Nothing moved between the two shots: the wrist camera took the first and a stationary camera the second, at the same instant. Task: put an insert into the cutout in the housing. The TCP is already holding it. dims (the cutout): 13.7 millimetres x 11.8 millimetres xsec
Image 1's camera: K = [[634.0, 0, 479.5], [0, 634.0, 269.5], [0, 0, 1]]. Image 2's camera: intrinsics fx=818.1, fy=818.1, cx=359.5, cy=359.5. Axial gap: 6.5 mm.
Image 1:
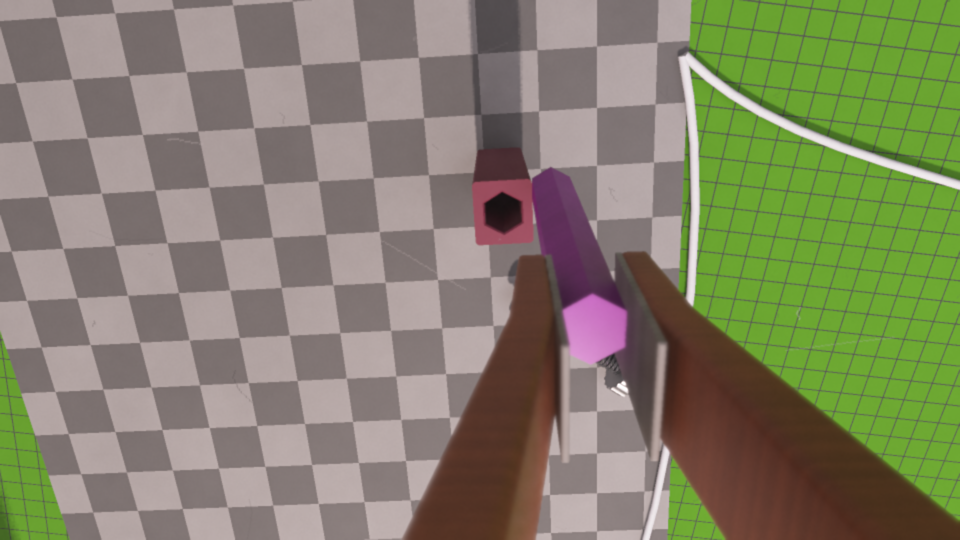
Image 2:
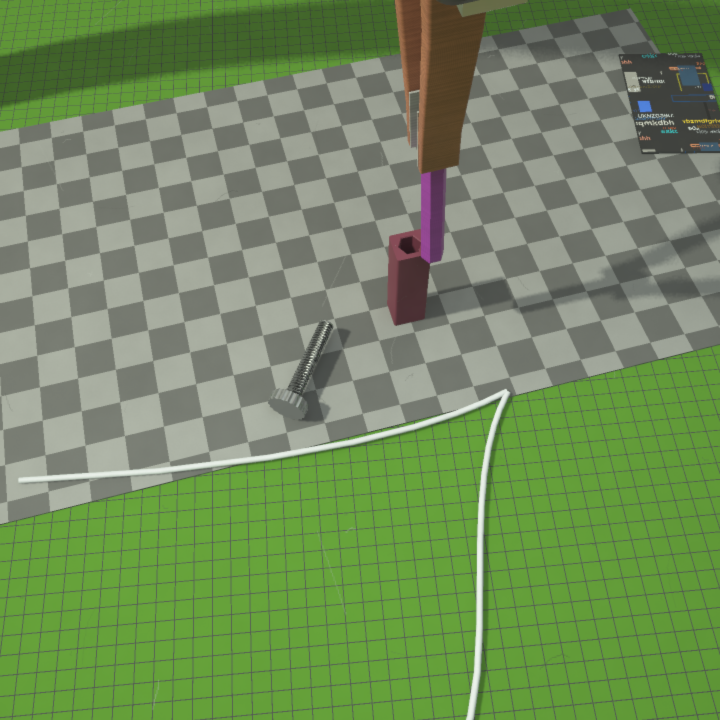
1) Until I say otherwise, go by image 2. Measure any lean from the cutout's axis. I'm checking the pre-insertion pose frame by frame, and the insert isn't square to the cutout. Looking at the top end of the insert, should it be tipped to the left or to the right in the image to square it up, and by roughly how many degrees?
To the right, about 3°
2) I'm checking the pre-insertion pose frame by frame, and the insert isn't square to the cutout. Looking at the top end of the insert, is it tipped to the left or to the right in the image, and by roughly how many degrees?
To the left, about 3°
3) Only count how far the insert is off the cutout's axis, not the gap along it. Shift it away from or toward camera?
Away
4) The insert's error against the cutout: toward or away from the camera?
Toward
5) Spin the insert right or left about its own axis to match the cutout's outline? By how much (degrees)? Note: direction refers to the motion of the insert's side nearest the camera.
Right, 1 deg
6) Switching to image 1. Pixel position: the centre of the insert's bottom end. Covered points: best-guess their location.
(550, 188)
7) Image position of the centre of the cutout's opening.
(503, 212)
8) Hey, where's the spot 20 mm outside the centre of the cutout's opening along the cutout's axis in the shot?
(504, 229)
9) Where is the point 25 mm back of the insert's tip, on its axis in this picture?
(557, 211)
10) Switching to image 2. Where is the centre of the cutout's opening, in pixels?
(410, 244)
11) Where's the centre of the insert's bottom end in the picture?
(432, 254)
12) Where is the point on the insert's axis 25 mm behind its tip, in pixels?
(432, 226)
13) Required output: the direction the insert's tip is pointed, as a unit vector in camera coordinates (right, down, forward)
[0.07, 0.50, 0.87]
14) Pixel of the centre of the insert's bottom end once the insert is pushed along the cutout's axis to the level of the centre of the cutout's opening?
(431, 261)
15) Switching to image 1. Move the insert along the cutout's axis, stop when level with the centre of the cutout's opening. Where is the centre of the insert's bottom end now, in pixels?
(549, 183)
